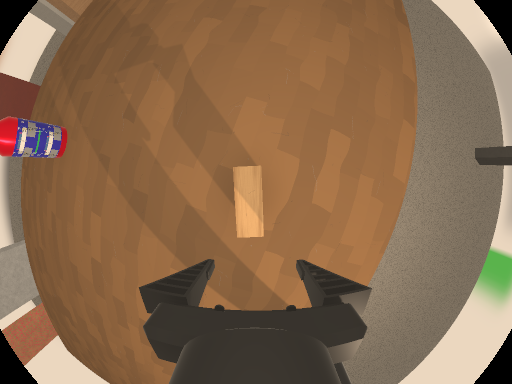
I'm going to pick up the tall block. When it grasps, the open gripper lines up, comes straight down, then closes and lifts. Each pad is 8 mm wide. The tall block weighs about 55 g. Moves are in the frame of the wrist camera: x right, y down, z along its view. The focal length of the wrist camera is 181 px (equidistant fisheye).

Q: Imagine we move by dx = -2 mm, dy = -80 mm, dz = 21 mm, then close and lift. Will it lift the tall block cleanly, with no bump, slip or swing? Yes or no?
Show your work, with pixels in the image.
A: Open fingertips: [216, 168] and [291, 168]
Their height above the table: 53 mm
Way in: clear.
The fingers overlap it by 21 mm from their tips.
Width at the pads: 21 mm
Once gripped, the pads press on it head-on.
Weight: about 55 g
Center of mass: [250, 197], 28 mm horizontally from the middle of where it's gripped
The pads can hold that.
Answer: Yes
